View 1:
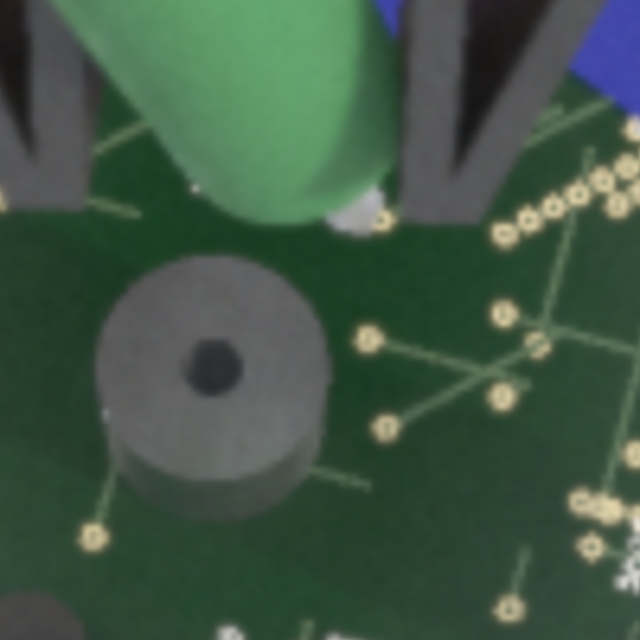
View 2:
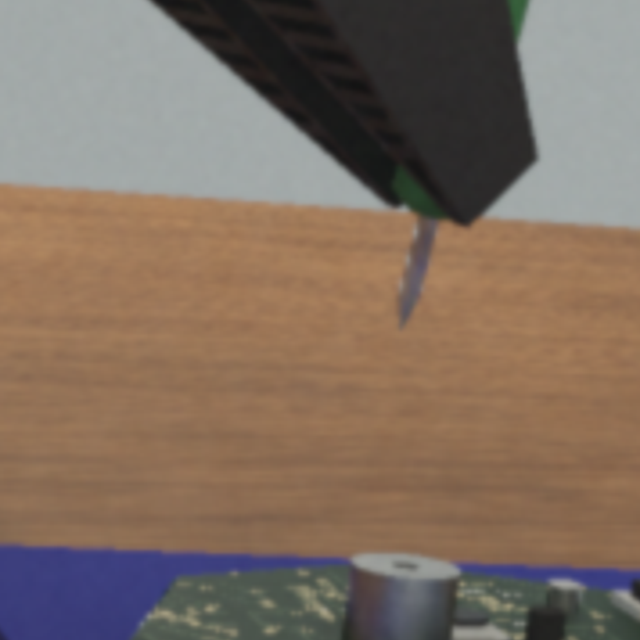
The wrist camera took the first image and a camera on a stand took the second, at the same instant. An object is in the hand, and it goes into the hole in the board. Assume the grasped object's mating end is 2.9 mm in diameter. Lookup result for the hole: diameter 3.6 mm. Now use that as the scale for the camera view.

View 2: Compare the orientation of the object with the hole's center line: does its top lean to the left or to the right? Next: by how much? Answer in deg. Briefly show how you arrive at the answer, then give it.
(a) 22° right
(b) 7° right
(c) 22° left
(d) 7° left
Tip at (400, 329)
10 mm back along its center line: (419, 254)
If it were straight, that would be at (410, 250)
The difference has a component of 9.5 px to the right
At about 7.88 px/mm, that's 9.5 / 7.88 = 1.2 mm
Its top leans asin(1.2 / 10) = 7° that way, so its tip points to the left
=> b
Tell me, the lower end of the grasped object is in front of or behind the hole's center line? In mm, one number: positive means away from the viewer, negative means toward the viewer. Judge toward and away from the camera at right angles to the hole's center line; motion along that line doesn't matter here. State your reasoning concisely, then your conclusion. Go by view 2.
View 2: tip at (400, 329), hole at (406, 565)
View 1: tip at (368, 230), hole at (212, 367)
Let g be the gap along the axis, d the offset away from view 2's camera, and s the offset to the right in view 2
s ≈ -4.6 mm
In view 2 it looks 28.3 mm out along the axis: 0.98 g + 0.2 d = 28.3
In view 1 it looks 8.1 mm across the axis (right is positive): 0.79 d - 0.62 s = 8.1
Solving: g = 27.5 mm, d = 6.6 mm
=> 6.6
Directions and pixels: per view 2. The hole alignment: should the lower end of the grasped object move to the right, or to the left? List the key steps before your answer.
Tip at (400, 329), hole at (406, 565)
Gap along the axis ≈ 27.5 mm
Pushed straight in, it lands at (371, 550)
Its miss has a component of 36.5 px to the left
Scale that way ≈ 8.01 px/mm
Offset = 36.5 / 8.01 = 4.6 mm
=> Right
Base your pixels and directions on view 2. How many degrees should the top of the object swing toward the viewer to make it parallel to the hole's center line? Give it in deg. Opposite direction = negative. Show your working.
If it were straight, the object would be seen about 83° from end-on
It's seen about 71° from end-on
Its top leans 83 - 71 = 12° toward the viewer, so its tip points away from the viewer
=> -12
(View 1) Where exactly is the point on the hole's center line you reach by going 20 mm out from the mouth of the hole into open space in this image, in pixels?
(207, 270)
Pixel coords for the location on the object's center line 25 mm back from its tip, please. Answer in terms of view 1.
(254, 47)
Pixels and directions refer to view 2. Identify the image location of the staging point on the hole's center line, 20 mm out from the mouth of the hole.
(427, 401)
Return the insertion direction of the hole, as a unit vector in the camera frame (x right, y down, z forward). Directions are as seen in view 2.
[-0.12, 0.99, -0.11]
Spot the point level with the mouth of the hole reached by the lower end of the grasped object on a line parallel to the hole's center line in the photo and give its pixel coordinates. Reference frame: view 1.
(350, 369)
